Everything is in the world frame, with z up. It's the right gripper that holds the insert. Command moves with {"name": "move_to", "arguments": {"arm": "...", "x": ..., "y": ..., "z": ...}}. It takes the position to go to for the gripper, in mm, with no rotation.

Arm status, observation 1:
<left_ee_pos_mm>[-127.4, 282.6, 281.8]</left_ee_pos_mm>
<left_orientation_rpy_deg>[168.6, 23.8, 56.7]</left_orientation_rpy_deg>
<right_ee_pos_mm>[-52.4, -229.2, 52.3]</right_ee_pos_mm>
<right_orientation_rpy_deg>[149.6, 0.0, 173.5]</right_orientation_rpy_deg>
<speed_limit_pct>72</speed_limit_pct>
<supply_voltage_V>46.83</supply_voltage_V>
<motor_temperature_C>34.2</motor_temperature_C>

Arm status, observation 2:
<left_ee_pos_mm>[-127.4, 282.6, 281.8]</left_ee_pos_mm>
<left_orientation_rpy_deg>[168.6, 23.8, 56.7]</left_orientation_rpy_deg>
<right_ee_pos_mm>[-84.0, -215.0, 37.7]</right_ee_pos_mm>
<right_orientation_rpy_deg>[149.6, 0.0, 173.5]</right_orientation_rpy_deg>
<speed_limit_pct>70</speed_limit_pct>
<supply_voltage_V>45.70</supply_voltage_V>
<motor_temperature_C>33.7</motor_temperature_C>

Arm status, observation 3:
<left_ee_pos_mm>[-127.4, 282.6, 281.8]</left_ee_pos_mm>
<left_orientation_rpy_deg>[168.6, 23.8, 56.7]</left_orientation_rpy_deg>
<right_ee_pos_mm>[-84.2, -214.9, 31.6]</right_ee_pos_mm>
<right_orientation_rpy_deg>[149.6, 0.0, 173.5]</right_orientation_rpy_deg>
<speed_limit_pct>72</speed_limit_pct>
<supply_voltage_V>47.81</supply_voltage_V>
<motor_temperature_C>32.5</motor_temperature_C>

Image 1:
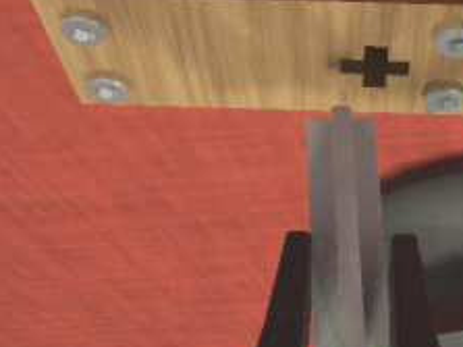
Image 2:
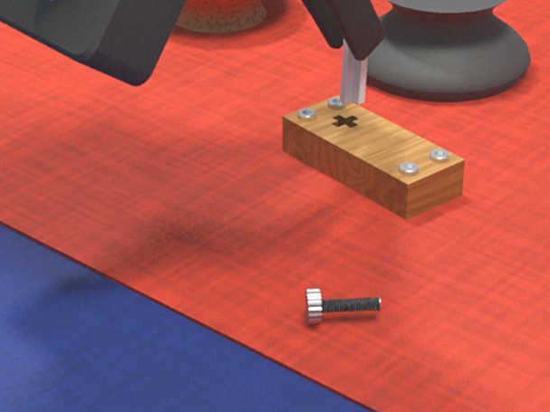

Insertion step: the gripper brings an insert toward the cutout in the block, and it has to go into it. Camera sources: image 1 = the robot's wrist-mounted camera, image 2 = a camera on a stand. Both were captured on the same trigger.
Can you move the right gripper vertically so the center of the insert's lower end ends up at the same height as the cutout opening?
{"name": "move_to", "arguments": {"arm": "right", "x": -84.2, "y": -214.9, "z": 22.4}}
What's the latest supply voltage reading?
47.81 V
